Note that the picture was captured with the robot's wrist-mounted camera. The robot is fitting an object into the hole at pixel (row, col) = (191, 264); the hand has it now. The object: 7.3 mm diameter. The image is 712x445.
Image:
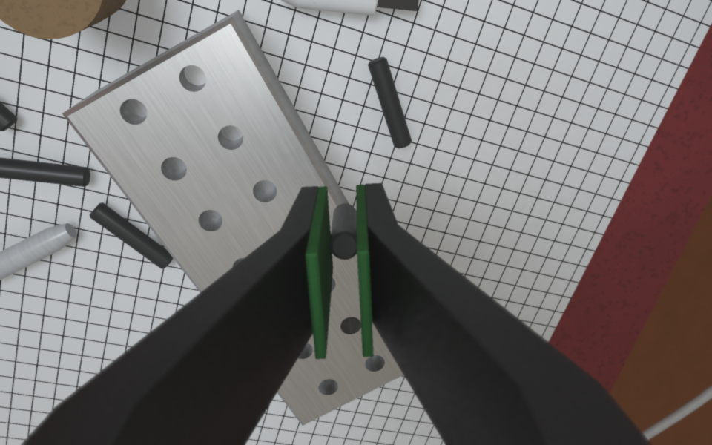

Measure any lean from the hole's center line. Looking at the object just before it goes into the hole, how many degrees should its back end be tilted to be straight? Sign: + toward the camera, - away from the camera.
-11°

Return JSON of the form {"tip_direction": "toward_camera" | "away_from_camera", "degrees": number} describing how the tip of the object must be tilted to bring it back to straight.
{"tip_direction": "toward_camera", "degrees": 11}

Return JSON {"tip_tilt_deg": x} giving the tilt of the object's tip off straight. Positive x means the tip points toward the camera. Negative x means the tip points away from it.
{"tip_tilt_deg": -11}

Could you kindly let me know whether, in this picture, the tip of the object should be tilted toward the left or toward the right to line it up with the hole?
The tip should be tilted toward the left.

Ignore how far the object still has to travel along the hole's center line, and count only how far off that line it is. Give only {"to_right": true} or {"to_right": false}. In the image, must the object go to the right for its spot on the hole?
{"to_right": false}

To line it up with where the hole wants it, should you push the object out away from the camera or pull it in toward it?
Pull in

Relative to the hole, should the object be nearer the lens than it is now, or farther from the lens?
Nearer
